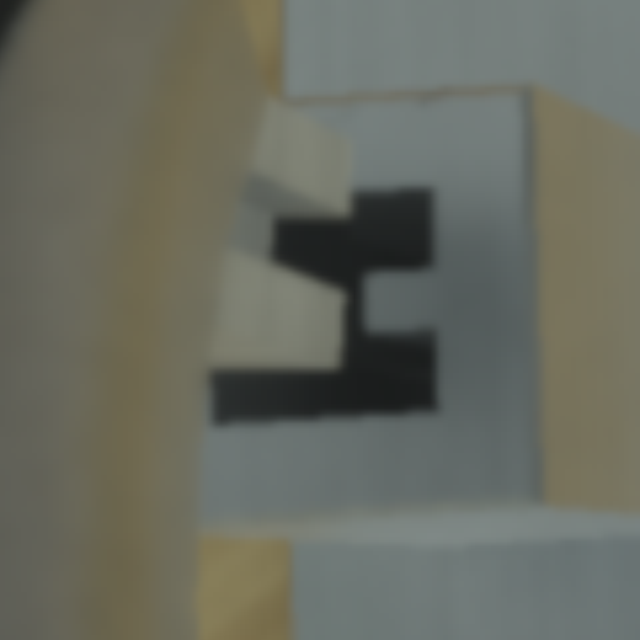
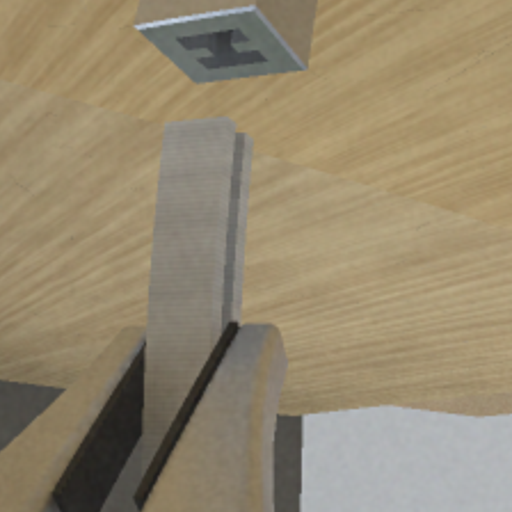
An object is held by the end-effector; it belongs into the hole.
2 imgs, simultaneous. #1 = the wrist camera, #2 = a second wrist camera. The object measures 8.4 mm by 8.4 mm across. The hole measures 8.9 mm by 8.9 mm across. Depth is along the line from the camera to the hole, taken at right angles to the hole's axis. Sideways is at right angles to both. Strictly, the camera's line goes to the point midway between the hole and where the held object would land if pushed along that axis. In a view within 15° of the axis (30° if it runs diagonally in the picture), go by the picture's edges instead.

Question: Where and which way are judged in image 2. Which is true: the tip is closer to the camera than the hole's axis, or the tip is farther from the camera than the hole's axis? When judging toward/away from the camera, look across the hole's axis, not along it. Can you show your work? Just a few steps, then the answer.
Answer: Image 2: tip at [210, 130], hole at [222, 49]
Image 1: tip at [230, 254], hole at [322, 305]
Let g be the gap along the axis, d the offset away from image 2's camera, and s the offset to the right in image 2
s ≈ 0.1 mm
In image 2 it looks 9.9 mm out along the axis: 0.89 g + 0.45 d = 9.9
In image 1 it looks -1.1 mm across the axis (down is positive): -0.97 d - 0.25 s = -1.1
Solving: g = 10.6 mm, d = 1.1 mm
Final answer: farther

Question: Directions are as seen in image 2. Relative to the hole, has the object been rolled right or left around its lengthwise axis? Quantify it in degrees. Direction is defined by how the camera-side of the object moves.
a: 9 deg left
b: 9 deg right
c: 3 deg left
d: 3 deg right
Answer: d

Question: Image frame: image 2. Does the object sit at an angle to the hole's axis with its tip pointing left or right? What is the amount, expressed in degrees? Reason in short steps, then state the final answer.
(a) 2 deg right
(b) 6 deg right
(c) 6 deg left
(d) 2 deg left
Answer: Tip at [210, 130]
20 mm back along its center line: [196, 293]
If it were straight, that would be at [191, 291]
The difference has a component of 5.2 px right
At about 8.36 px/mm, that's 5.2 / 8.36 = 0.6 mm
Its tail end leans asin(0.6 / 20) = 2° that way, so its tip points left
Final answer: d

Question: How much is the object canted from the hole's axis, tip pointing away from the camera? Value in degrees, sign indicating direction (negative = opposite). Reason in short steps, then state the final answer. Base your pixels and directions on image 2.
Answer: Tip at [210, 130]
20 mm back along its center line: [196, 293]
If it were straight, that would be at [191, 291]
The difference has a component of 1.9 px farther from the camera
At about 1.91 px/mm, that's 1.9 / 1.91 = 1.0 mm
Its tail end leans asin(1.0 / 20) = 3° that way, so its tip points closer to the camera
Final answer: -3

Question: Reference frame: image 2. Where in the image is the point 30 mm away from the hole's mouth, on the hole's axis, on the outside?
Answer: [191, 285]

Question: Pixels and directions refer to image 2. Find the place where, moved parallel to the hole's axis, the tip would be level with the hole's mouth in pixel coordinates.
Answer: [222, 54]

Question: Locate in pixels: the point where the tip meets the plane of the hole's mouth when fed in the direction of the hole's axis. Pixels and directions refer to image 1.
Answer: [335, 279]
